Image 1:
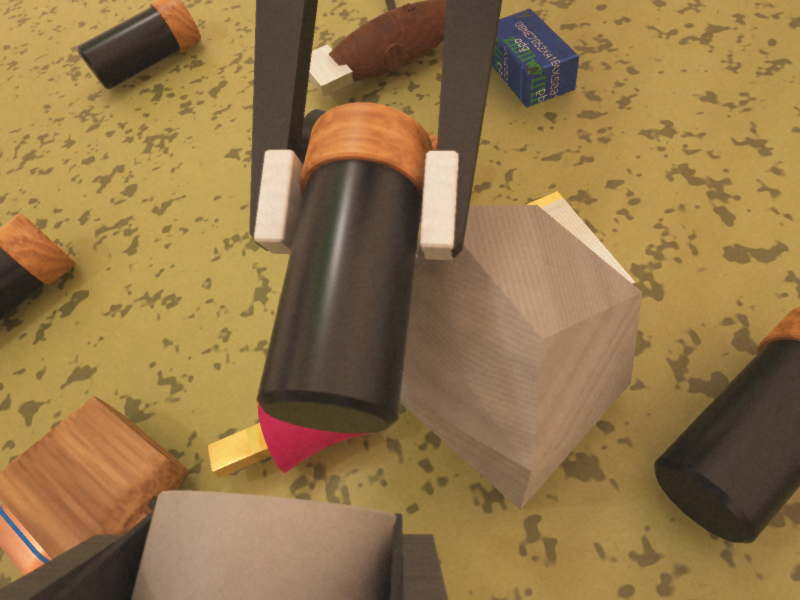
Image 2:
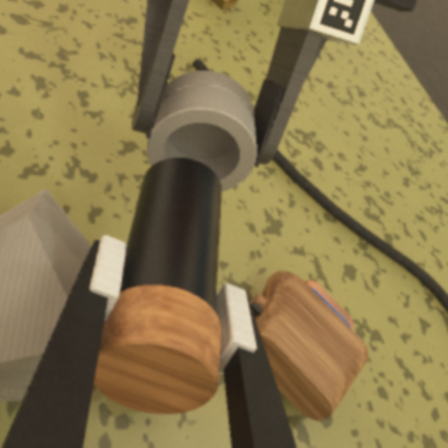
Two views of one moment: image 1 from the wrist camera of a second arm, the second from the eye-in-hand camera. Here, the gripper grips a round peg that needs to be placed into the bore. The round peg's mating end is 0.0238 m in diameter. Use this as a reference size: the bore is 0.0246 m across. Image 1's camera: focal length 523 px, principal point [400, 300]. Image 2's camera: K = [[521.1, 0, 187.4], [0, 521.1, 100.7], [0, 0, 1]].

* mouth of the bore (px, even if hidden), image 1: [282, 504]
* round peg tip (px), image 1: [326, 419]
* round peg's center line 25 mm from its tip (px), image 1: [348, 286]
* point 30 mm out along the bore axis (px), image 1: [311, 322]
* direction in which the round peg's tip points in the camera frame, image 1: [-0.11, 0.90, -0.43]
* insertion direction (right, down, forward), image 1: [-0.08, 0.90, -0.42]
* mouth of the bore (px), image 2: [201, 154]
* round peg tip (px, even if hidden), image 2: [182, 185]
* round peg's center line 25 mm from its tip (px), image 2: [172, 251]
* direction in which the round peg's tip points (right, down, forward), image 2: [0.09, -0.54, 0.84]
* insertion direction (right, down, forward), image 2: [0.06, -0.54, 0.84]
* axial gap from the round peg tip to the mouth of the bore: 14 mm
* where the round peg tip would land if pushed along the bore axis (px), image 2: [185, 156]
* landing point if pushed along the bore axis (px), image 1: [313, 508]
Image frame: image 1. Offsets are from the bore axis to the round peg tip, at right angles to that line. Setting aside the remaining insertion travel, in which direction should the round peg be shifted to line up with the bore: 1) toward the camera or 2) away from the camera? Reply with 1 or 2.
1
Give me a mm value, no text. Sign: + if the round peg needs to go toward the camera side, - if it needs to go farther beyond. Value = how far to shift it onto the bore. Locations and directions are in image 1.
2
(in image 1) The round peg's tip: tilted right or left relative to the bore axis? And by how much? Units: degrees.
2° left
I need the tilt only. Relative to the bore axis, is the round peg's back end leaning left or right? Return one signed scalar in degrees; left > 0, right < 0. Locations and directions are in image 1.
-2
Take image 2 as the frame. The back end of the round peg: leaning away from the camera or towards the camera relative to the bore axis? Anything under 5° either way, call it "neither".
neither
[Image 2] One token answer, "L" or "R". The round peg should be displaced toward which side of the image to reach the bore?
R
